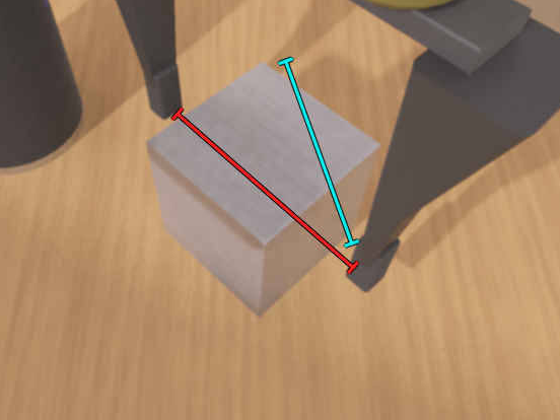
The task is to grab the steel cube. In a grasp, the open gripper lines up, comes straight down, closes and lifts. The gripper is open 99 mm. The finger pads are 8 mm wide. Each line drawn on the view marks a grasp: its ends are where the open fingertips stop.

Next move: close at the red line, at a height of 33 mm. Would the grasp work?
Yes.
